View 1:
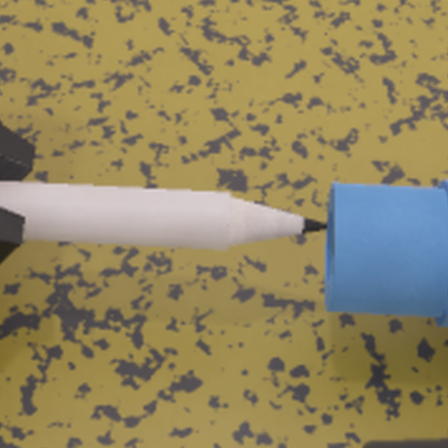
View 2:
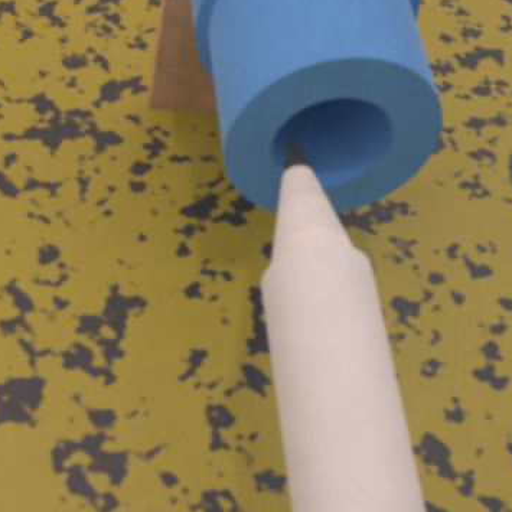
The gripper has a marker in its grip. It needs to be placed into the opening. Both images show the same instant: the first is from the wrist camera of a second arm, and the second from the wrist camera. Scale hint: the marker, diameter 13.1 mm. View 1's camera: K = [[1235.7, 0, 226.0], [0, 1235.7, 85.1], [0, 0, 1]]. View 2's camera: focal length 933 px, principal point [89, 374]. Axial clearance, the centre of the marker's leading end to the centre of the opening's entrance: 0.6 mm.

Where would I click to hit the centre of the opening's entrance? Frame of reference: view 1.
[329, 246]
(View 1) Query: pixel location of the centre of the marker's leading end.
[326, 226]
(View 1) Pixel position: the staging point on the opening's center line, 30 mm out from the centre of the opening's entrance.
[196, 239]
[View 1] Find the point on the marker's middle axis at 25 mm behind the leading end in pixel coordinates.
[217, 220]
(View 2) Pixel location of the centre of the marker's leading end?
[292, 145]
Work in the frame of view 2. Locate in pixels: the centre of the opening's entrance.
[331, 144]
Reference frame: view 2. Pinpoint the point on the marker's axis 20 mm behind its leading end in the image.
[313, 263]
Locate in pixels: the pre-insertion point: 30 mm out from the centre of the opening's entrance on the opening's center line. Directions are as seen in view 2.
[369, 328]
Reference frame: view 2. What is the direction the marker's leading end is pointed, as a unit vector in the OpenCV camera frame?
[-0.01, -0.85, 0.53]
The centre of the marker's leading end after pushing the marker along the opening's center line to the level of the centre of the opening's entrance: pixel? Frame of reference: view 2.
[291, 142]
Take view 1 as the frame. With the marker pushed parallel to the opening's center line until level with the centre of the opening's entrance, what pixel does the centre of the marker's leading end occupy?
[329, 226]
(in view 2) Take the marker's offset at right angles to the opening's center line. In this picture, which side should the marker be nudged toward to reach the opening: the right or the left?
It should be nudged toward the right.
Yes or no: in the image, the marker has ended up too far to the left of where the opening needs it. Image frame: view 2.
Yes
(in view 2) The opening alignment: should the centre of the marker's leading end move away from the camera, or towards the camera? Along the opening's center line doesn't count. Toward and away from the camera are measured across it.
Away
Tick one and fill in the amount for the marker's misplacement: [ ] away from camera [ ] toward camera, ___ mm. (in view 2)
Toward camera, 2.2 mm
